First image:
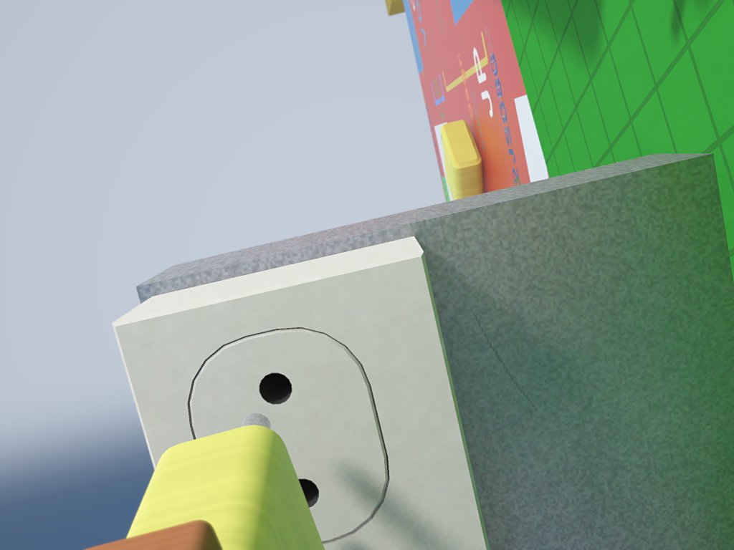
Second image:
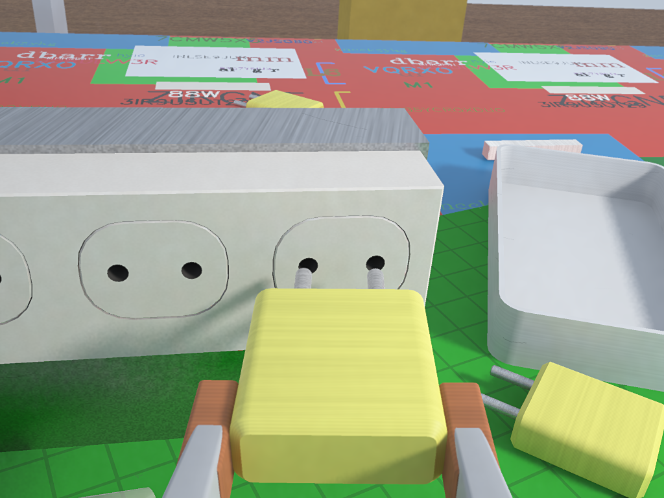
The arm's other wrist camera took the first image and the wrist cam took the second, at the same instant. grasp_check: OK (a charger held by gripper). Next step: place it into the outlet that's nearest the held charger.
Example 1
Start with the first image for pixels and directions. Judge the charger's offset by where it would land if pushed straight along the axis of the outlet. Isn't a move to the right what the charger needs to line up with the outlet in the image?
Yes
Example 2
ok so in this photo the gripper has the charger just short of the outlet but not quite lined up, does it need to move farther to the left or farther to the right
farther to the right
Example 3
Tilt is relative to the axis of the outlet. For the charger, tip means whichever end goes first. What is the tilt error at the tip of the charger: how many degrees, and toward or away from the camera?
10° toward the camera
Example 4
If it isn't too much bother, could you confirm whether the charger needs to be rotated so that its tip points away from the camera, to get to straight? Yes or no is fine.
Yes
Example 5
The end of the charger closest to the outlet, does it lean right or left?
It leans left.
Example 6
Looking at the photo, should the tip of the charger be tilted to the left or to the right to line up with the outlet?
To the right.
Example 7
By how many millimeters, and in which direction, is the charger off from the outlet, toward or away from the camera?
2.8 mm away from the camera
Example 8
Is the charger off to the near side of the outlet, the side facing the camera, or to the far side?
far
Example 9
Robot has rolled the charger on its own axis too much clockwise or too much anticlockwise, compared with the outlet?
anticlockwise
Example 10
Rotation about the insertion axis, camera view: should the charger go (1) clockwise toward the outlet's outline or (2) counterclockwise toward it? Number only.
1
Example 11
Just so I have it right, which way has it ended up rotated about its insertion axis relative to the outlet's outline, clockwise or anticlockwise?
Anticlockwise
